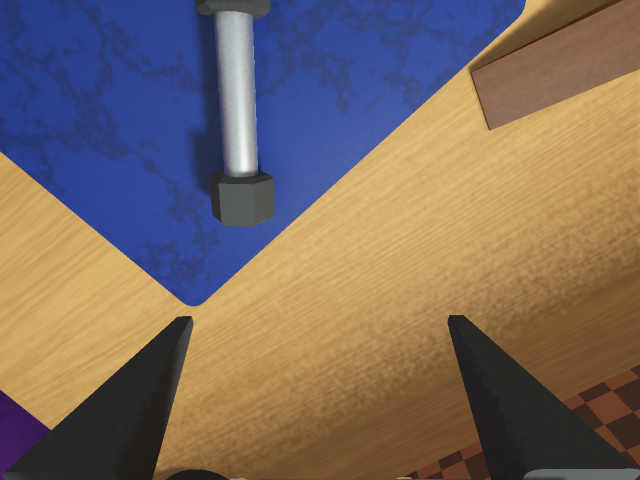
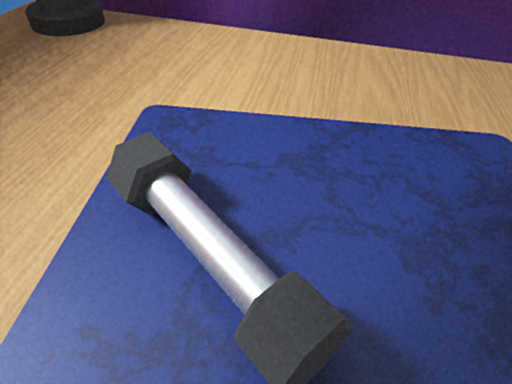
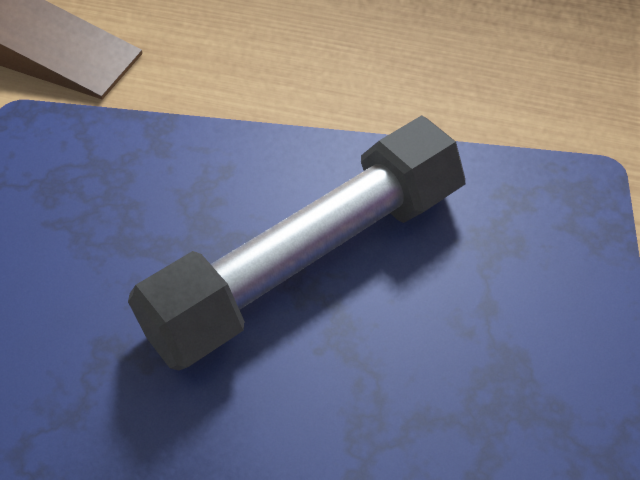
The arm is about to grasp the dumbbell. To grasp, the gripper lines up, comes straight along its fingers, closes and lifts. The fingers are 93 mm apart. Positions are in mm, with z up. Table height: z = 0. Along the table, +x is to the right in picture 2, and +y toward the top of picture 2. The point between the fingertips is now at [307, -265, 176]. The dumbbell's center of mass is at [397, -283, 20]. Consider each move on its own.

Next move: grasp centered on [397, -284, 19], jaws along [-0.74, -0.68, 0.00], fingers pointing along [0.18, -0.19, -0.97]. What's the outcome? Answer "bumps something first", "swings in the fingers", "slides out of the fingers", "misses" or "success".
success

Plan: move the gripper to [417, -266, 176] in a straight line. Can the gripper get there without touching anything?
Yes

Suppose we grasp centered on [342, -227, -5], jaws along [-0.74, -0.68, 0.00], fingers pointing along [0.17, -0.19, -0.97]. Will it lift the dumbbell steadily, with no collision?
No.

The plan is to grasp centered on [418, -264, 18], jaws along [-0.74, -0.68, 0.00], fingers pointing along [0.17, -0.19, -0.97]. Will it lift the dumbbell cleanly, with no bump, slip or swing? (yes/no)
yes

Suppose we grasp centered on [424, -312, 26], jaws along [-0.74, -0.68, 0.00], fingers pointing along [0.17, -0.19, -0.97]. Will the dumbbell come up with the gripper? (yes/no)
no

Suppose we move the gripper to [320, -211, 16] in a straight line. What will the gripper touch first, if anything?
Nothing

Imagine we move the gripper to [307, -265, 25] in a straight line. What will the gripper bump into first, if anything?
The dumbbell

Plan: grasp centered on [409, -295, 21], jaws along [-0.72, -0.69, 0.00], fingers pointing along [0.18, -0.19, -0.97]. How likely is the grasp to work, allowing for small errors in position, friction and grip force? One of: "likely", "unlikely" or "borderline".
borderline

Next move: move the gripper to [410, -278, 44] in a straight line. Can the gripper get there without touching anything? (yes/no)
yes

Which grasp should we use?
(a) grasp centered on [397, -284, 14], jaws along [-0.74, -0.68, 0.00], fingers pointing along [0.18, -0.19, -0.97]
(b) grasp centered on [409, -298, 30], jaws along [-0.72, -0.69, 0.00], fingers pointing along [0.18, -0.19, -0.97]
(a)
